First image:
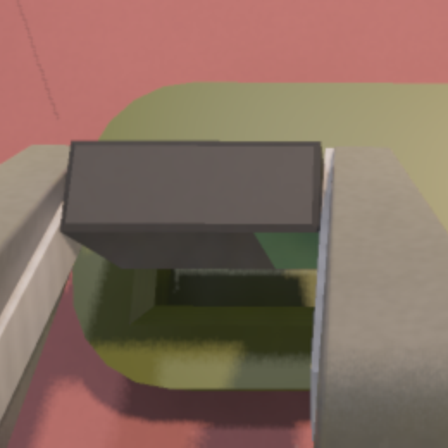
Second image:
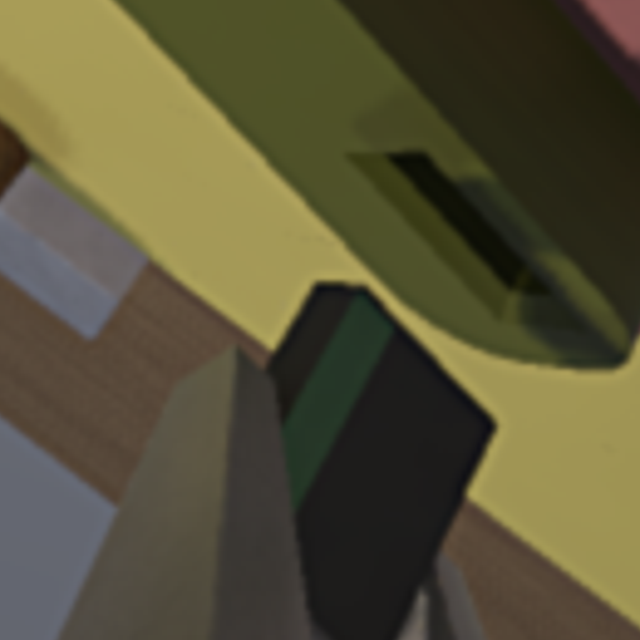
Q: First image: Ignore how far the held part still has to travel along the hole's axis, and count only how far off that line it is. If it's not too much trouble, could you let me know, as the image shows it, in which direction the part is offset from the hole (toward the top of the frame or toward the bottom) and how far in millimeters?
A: Toward the top of the frame, 1.5 mm
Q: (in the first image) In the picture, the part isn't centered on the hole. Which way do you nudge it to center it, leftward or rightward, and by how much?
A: Rightward, 1.3 mm
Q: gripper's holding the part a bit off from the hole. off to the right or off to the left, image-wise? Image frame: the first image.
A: to the left
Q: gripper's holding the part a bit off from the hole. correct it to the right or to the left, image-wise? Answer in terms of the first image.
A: to the right
